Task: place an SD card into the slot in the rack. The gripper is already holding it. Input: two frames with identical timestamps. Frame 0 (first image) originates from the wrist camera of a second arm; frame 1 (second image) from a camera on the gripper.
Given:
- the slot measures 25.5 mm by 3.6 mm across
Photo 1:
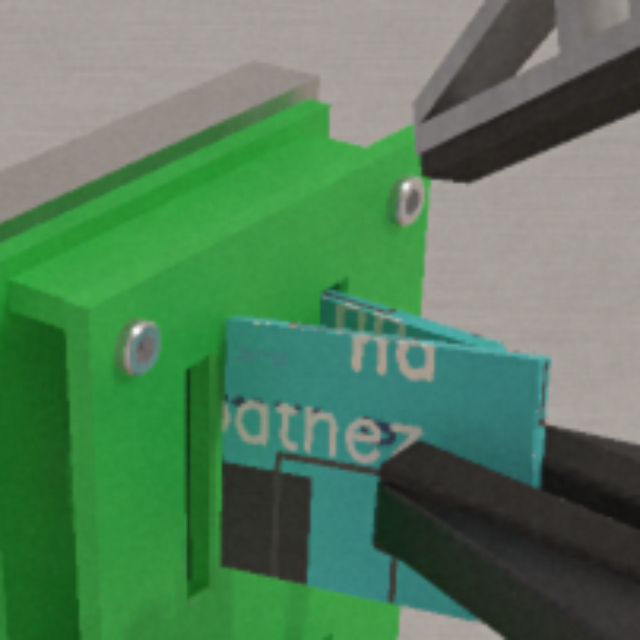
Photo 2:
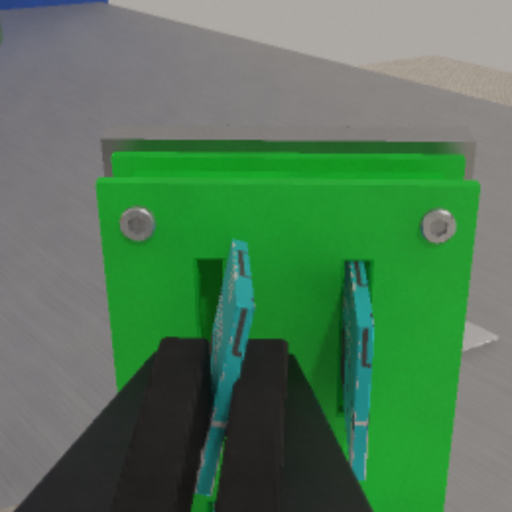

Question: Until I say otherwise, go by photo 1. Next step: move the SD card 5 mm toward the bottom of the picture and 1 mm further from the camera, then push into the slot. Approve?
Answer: Not yet. Tilt the SD card's tail end 9° toward the bottom of the picture, pivoting on its leading end. Roll it 13° anticlockwise, as seen from its tail end. Then make that move, and push it straight in.
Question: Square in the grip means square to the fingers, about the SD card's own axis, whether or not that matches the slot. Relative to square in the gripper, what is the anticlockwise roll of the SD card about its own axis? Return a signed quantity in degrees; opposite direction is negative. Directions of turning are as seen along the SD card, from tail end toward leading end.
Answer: -13
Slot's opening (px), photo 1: (201, 485)
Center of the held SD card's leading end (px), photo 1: (227, 443)
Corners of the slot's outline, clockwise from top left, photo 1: (188, 372), (212, 358), (212, 587), (190, 603)
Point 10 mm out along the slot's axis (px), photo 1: (284, 517)
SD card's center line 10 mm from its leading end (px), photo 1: (317, 458)
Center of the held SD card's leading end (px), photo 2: (222, 319)
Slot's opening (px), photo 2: (212, 341)
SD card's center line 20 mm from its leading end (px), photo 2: (222, 368)
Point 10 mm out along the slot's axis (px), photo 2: (207, 373)
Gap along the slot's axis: 2 mm
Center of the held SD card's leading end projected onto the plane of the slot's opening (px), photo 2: (223, 314)
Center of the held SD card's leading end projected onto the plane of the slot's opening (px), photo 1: (212, 437)
